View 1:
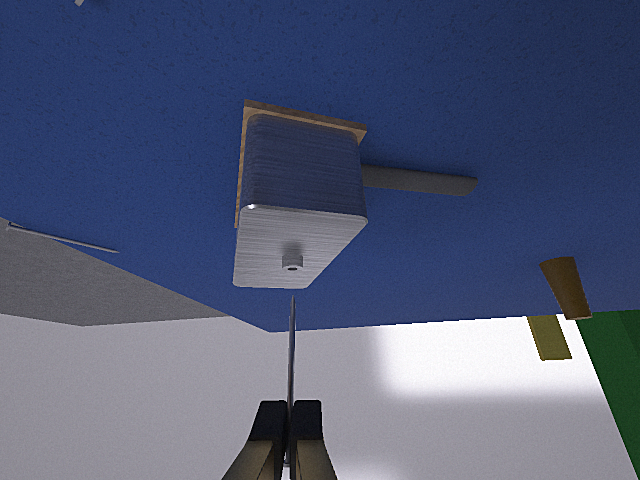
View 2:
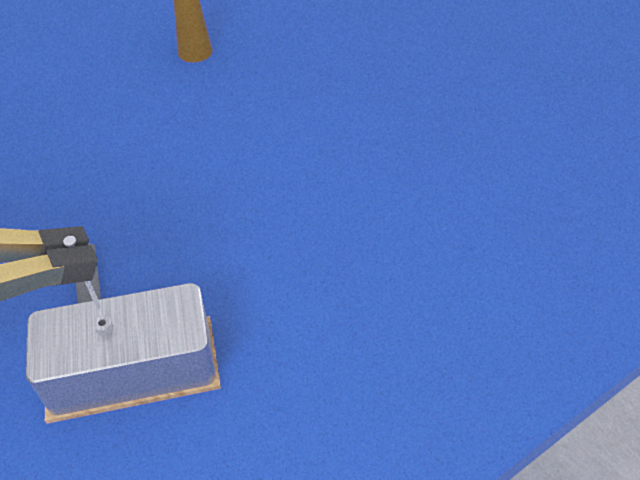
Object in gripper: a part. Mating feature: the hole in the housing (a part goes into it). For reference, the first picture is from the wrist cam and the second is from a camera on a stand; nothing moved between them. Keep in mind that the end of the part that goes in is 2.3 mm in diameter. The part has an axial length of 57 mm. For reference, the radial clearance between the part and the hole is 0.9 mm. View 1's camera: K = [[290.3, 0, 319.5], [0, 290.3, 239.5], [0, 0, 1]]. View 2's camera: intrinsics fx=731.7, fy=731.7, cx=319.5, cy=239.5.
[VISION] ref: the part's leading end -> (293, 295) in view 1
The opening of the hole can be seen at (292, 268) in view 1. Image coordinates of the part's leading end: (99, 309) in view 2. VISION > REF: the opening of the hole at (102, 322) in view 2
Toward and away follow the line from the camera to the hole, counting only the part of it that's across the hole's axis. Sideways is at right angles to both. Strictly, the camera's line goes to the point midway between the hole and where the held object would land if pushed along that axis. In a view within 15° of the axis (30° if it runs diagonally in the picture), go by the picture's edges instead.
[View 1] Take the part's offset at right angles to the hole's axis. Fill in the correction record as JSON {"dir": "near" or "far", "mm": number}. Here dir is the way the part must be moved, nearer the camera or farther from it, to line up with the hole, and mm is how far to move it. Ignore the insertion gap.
{"dir": "near", "mm": 1.6}

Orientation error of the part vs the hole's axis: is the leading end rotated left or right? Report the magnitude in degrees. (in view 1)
2° right
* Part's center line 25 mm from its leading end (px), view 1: (291, 360)
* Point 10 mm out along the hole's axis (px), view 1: (292, 292)
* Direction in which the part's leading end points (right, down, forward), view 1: [-0.01, -0.91, 0.41]
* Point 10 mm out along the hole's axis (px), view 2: (97, 311)
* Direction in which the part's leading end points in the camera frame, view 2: [-0.01, 0.60, 0.80]
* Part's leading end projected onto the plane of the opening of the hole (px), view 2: (105, 321)
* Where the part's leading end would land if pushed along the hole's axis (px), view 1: (292, 270)
